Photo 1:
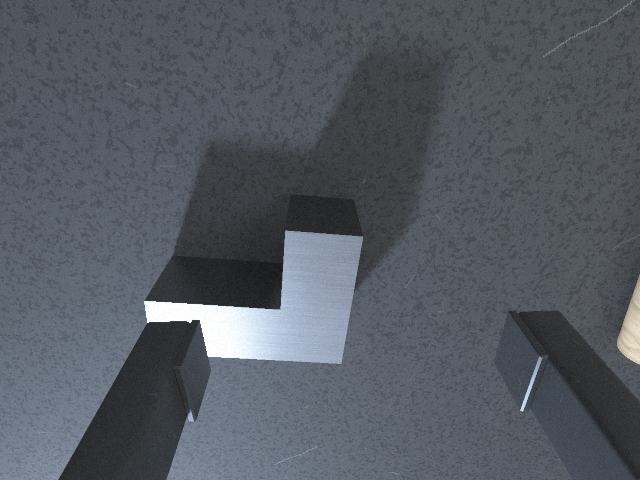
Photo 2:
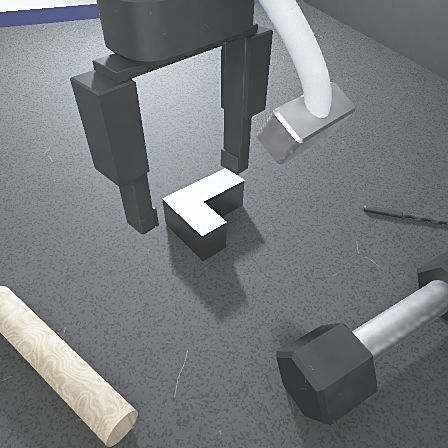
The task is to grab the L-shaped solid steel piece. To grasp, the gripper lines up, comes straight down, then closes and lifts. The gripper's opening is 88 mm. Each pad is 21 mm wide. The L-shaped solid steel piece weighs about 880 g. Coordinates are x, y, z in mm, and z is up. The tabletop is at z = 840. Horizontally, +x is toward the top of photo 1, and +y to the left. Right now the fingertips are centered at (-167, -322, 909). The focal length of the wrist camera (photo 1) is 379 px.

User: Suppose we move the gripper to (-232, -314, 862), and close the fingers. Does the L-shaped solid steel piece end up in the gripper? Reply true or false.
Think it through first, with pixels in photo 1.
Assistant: Open fingertips: (232, 373) and (411, 368)
Their height above the table: 22 mm
Way in: clear.
Between the pads: nothing. They close 7 mm to the side of it.
Answer: false
